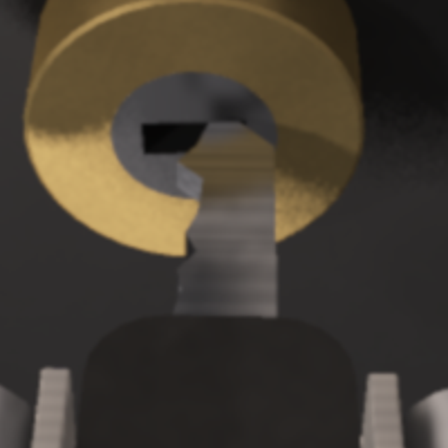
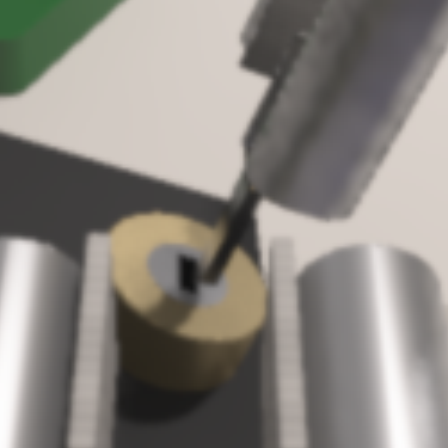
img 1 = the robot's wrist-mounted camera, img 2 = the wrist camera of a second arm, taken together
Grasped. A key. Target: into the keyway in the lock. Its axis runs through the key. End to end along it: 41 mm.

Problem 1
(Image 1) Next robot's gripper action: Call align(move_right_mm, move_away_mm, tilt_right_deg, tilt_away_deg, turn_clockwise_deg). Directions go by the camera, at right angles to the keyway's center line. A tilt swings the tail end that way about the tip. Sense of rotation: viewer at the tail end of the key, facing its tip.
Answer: align(-2.5, 1.9, 0, -1, -3)
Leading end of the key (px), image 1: (224, 134)
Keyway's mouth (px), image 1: (194, 137)
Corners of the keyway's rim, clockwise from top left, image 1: (140, 122), (246, 120), (247, 152), (143, 154)
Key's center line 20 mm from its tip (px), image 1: (221, 312)
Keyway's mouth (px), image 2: (187, 273)
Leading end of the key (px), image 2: (202, 280)
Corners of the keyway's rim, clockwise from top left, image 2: (177, 252), (196, 258), (198, 295), (178, 289)
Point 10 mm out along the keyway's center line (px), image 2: (211, 228)
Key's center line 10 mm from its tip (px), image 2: (225, 234)
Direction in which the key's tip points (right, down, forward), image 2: [-0.37, 0.81, 0.45]
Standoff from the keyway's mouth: 1.7 mm
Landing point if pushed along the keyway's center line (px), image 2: (198, 287)
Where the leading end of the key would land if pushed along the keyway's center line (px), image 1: (224, 121)

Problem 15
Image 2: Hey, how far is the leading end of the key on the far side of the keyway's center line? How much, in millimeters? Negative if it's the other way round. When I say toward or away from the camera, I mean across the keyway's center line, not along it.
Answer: -1.9

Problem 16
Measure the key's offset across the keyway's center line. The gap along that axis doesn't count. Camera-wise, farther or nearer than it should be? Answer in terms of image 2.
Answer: Nearer
